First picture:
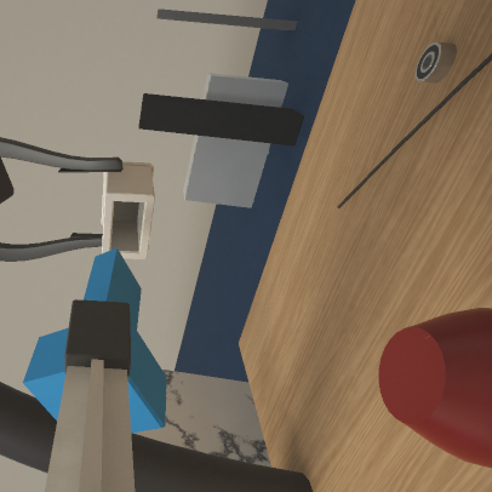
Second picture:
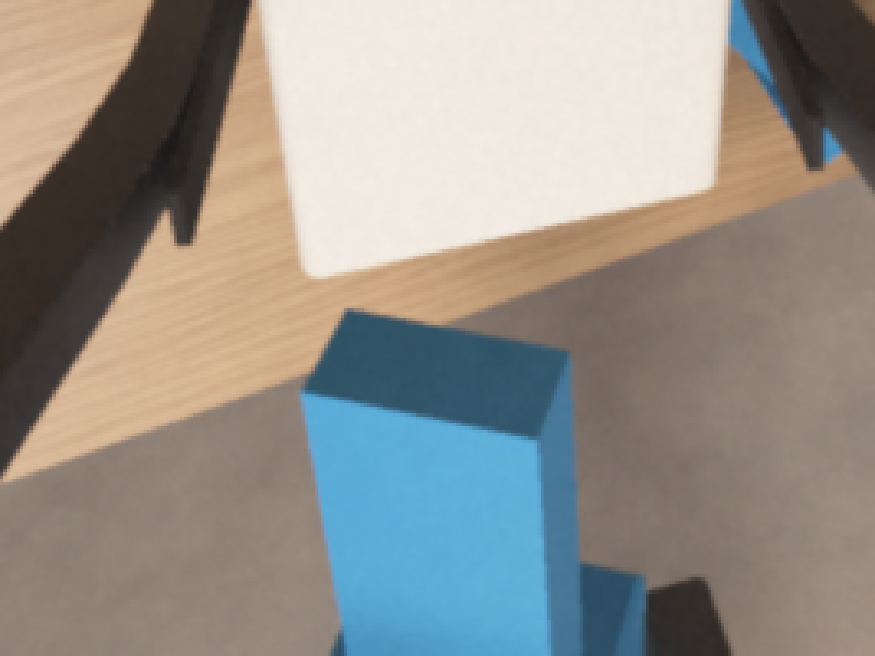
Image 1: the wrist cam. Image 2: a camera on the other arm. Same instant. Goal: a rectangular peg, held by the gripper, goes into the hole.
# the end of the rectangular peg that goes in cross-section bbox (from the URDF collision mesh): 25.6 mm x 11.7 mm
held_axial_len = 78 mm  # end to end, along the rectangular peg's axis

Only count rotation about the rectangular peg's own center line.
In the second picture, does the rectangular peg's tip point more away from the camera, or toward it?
toward
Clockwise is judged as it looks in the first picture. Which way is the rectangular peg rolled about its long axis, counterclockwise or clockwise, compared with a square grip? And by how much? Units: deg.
counterclockwise, 31.4°
